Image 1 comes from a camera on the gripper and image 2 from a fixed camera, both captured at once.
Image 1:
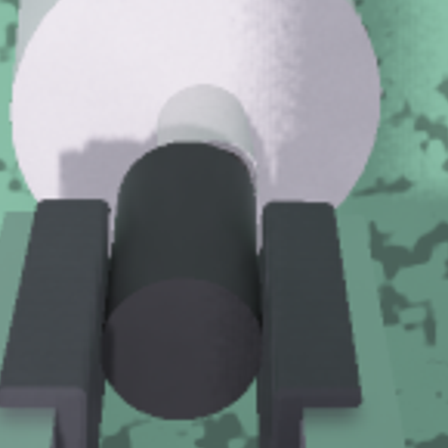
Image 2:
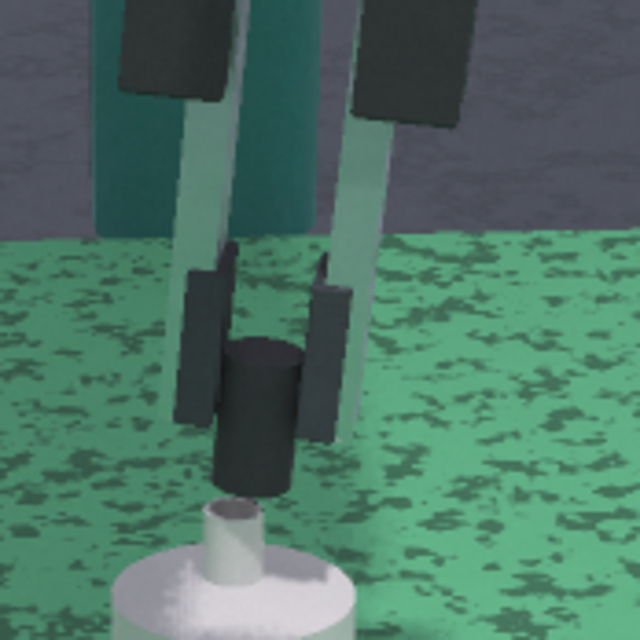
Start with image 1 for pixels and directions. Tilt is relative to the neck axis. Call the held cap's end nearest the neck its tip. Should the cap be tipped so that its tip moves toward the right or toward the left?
Its tip should move toward the left.

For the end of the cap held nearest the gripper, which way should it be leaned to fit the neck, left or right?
right

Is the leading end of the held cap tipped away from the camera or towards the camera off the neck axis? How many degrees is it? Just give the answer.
1° away

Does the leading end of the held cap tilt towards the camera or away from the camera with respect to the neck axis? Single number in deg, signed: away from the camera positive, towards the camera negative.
1

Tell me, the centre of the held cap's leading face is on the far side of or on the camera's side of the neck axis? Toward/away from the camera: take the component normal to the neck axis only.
camera's side

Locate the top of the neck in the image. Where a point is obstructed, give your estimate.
[211, 184]

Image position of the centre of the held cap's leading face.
[186, 202]

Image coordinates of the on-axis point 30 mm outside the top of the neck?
[240, 356]

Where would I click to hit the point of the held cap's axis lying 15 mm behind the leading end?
[184, 285]

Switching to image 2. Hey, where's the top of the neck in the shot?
[233, 507]

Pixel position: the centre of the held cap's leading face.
[250, 482]

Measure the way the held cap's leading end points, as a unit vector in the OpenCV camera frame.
[-0.04, 0.89, 0.46]

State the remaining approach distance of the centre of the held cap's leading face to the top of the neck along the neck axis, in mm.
5.5 mm

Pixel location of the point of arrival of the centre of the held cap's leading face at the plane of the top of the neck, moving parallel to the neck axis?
[250, 511]

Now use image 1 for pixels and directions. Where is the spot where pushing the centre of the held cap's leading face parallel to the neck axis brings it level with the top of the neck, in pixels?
[183, 175]
